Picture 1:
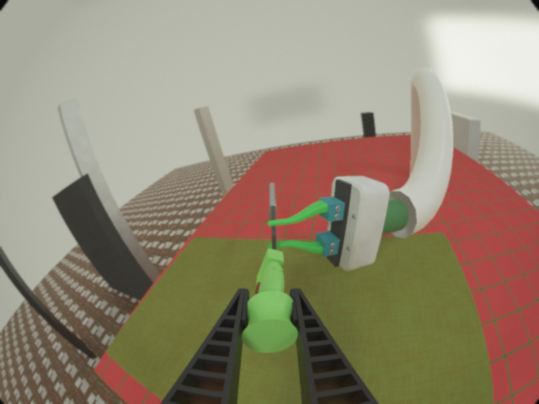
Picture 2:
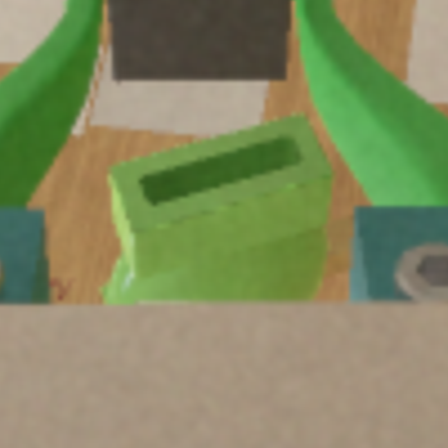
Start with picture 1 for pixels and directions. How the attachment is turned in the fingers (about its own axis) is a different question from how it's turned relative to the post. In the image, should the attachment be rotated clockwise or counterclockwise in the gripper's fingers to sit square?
counterclockwise
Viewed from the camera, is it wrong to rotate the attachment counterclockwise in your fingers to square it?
No
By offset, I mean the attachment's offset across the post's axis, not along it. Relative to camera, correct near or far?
Near
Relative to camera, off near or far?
Far
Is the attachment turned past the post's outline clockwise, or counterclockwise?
clockwise
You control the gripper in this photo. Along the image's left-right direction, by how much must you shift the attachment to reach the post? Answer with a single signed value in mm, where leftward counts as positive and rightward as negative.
-3.9 mm
